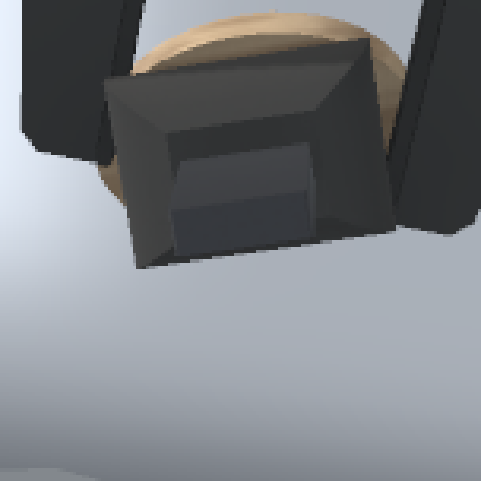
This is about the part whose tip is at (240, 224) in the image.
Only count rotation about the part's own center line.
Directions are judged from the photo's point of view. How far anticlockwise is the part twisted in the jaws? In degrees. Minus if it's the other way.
20.6
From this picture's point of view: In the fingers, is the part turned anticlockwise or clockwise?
anticlockwise
